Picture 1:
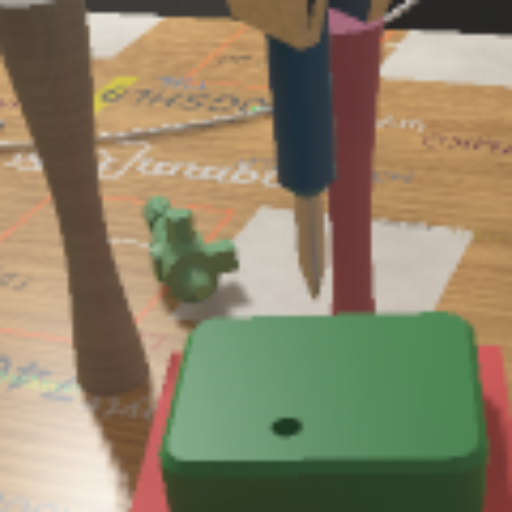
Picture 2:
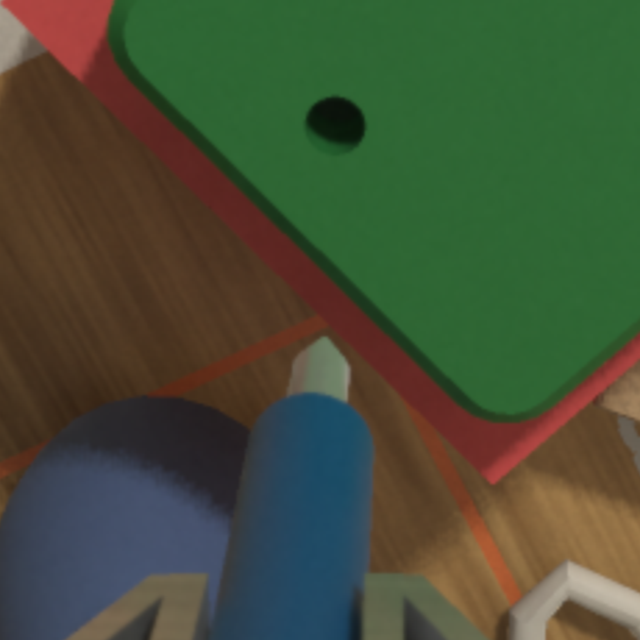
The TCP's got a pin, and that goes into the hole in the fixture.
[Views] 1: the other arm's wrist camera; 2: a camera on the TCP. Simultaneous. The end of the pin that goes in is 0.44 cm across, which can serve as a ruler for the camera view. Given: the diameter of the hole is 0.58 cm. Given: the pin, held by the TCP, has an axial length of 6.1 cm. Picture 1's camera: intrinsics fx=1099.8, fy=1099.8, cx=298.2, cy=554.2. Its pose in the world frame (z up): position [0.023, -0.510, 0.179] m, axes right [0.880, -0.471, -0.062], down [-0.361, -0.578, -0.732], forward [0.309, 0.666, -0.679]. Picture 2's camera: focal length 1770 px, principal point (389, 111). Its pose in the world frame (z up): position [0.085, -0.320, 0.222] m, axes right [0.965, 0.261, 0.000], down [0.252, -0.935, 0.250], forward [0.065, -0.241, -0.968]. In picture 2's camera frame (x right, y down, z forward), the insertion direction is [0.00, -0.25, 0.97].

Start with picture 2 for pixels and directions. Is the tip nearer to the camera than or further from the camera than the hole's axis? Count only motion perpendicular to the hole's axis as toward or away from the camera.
Further
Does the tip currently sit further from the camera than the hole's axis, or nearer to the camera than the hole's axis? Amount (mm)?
Further, 10 mm
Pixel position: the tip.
(324, 340)
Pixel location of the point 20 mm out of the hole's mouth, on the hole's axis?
(328, 188)
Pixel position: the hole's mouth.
(335, 126)
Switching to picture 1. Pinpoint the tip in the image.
(315, 300)
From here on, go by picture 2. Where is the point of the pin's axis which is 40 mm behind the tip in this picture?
(292, 601)
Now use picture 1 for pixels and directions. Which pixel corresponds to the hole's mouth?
(286, 427)
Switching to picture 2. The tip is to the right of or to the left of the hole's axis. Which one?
Right
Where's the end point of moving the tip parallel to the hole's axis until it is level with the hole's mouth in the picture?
(335, 224)
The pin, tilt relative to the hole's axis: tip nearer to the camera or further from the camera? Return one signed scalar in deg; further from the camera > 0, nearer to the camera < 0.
0
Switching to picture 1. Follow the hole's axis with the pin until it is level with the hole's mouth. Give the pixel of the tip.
(323, 449)
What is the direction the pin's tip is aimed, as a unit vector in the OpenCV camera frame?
[0.07, 0.73, 0.68]
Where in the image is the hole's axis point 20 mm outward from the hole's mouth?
(278, 331)
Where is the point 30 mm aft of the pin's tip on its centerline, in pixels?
(302, 110)
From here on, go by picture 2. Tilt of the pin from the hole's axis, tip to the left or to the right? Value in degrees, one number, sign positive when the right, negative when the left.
1
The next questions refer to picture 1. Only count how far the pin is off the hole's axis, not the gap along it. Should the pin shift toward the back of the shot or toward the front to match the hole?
Toward the back
